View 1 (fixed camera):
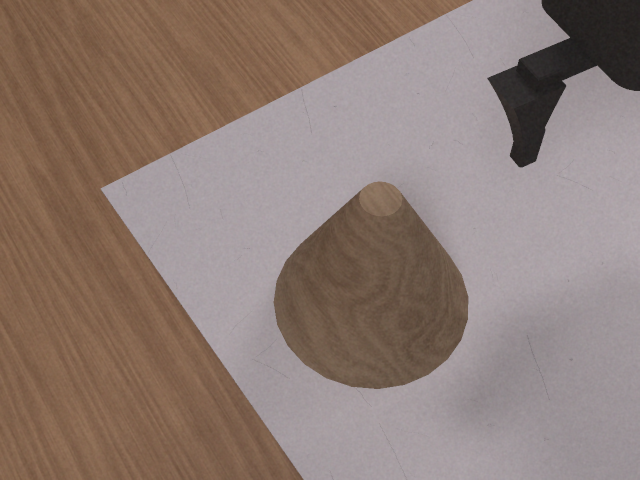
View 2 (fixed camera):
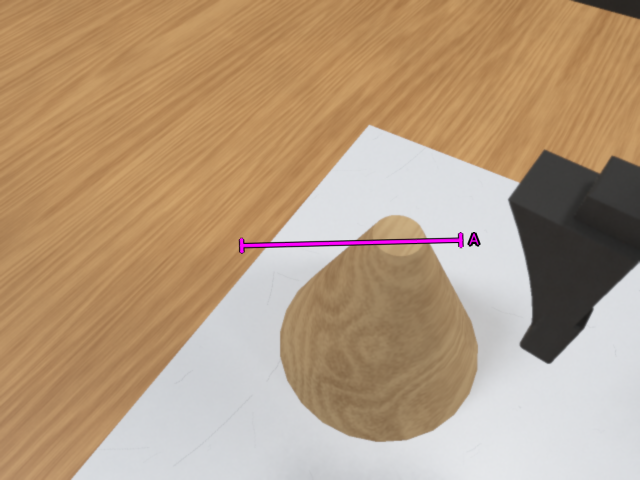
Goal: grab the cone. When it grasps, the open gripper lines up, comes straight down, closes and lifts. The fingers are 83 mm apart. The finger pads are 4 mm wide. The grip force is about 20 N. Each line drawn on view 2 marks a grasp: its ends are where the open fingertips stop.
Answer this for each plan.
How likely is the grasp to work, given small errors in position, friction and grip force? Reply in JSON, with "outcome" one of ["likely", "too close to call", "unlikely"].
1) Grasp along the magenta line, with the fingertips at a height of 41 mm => {"outcome": "unlikely"}
